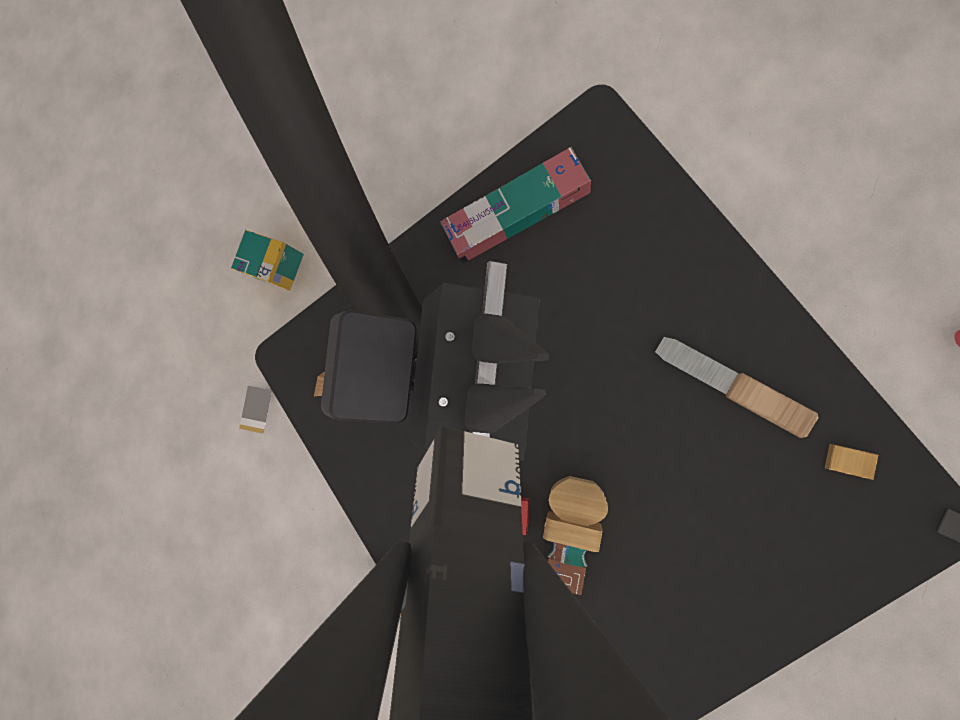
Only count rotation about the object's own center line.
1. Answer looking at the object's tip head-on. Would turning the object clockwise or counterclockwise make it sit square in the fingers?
clockwise
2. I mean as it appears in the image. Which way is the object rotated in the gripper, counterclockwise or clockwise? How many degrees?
22° clockwise
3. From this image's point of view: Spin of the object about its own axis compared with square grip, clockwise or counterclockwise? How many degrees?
22° clockwise
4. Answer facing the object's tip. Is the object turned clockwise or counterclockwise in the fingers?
counterclockwise
